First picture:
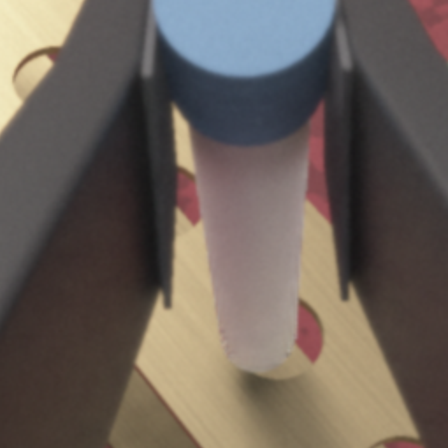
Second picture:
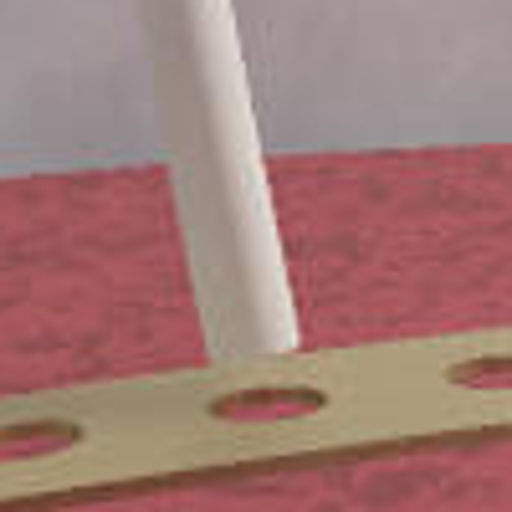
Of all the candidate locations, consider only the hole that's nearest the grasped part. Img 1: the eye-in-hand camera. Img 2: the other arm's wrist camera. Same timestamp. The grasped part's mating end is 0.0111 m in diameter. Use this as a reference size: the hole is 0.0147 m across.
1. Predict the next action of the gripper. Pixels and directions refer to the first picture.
Tilt the grasped part's top 3 degrees right and 13 degrees away from the camera, pivoting on its lower end. Move the grasped part 2.6 mm right and 3.5 mm away from the camera. Then slide it straight in.
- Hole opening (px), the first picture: [276, 333]
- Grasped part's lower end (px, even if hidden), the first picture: [257, 336]
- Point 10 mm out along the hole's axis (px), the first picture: [283, 302]
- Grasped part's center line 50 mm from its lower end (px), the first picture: [253, 218]
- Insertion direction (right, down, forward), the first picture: [-0.13, 0.57, 0.81]
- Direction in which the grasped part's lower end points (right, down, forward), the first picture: [-0.03, 0.39, 0.92]
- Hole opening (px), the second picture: [267, 403]
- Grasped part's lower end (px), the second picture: [256, 356]
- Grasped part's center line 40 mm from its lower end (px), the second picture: [188, 32]
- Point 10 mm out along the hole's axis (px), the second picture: [261, 322]
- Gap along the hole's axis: 4.7 mm
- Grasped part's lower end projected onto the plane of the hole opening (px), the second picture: [259, 394]
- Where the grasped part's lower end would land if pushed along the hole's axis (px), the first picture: [254, 350]
